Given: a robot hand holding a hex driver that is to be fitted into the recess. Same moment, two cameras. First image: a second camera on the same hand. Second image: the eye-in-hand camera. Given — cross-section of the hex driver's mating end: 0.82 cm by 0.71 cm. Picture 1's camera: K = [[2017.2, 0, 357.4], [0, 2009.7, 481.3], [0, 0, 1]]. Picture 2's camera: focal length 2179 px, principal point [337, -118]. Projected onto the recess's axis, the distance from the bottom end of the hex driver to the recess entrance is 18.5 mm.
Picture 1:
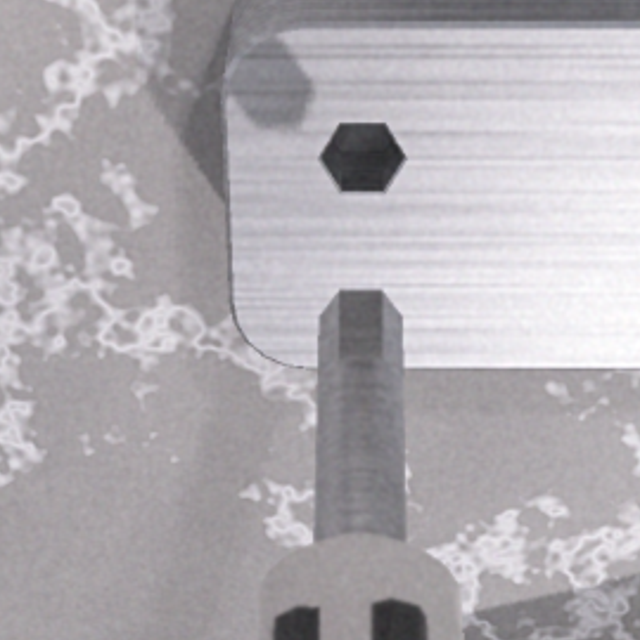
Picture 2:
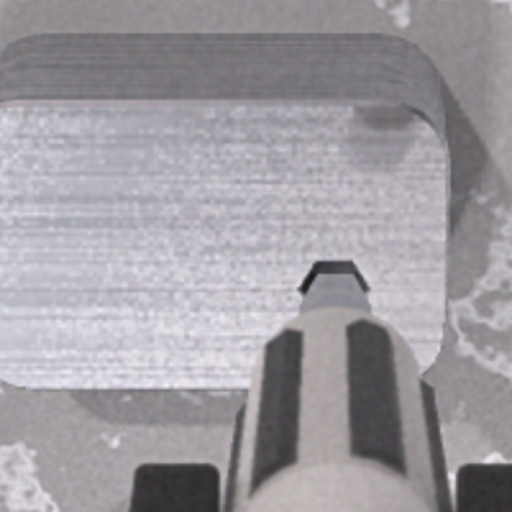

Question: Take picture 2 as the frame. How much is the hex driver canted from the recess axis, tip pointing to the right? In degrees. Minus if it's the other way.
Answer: -0.2
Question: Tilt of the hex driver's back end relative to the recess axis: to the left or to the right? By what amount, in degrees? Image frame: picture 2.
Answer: Right, 0.2 degrees
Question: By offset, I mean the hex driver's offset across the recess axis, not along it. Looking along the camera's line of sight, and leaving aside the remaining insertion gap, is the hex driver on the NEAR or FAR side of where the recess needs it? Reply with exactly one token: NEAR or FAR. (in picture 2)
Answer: NEAR
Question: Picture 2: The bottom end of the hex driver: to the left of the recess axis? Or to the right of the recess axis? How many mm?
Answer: Right, 0.2 mm
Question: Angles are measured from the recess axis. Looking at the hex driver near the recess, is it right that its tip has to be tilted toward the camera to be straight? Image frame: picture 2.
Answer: Yes
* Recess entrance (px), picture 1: [362, 159]
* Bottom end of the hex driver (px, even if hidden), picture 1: [360, 313]
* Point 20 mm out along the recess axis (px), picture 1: [363, 247]
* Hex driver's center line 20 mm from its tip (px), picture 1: [360, 463]
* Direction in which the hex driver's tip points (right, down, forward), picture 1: [0.00, -0.74, 0.68]
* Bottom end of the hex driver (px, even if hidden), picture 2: [335, 303]
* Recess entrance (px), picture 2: [334, 289]
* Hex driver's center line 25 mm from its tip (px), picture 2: [336, 362]
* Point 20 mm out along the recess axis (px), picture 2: [333, 370]
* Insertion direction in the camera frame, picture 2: [0.00, -0.29, 0.96]
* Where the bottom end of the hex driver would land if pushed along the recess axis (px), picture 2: [335, 232]
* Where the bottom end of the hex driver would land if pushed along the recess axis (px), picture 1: [360, 228]
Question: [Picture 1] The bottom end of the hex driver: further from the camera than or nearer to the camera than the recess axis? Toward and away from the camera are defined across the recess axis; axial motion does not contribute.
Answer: Further
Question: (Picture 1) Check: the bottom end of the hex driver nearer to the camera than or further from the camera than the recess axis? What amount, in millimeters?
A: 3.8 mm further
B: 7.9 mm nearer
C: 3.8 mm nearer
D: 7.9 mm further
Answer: D
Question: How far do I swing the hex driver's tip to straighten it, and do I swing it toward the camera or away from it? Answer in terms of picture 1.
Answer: 13.9°, away from the camera
